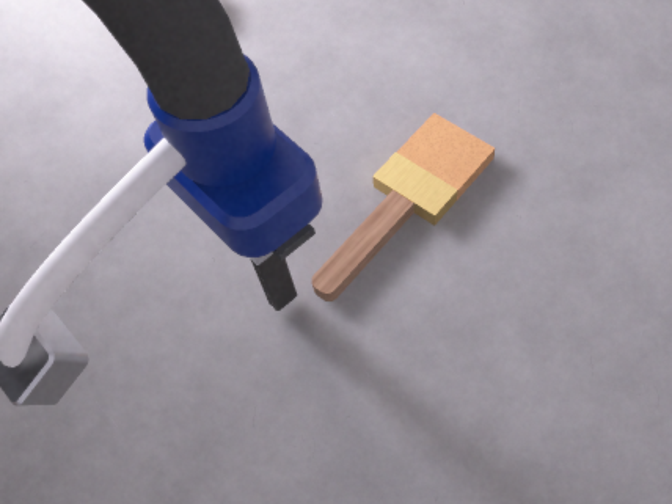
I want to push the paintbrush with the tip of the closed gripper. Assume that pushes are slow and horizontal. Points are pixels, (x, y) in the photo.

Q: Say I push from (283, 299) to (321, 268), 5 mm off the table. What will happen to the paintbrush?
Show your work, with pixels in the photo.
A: In the photo, it goes mostly right.
The center of mass is at (410, 193).
The push's line passes through the center of mass.
Pushing right, through the center of mass, slides it with almost no turn.
Answer: It slides along with almost no turn.
